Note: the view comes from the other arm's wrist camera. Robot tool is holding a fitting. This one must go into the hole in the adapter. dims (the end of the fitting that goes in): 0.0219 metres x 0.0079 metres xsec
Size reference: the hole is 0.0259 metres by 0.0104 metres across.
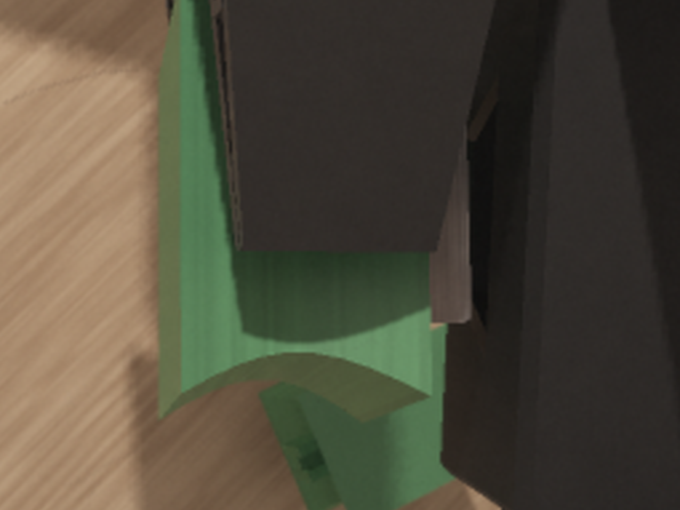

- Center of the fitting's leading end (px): (458, 217)
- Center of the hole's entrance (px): (475, 217)
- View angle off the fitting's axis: 76°
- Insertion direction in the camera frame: [1.00, 0.03, -0.06]
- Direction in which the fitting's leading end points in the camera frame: [1.00, 0.01, -0.06]
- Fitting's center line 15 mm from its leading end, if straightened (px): (302, 213)
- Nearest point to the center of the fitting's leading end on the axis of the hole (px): (432, 216)
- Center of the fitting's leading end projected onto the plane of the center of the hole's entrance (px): (505, 218)
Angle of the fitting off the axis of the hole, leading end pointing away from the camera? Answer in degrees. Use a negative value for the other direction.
0
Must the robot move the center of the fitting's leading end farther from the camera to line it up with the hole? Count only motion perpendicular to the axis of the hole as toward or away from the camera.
Yes
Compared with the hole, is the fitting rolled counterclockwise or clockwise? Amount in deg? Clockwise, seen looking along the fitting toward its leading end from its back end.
12° counterclockwise
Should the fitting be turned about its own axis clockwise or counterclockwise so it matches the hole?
Clockwise
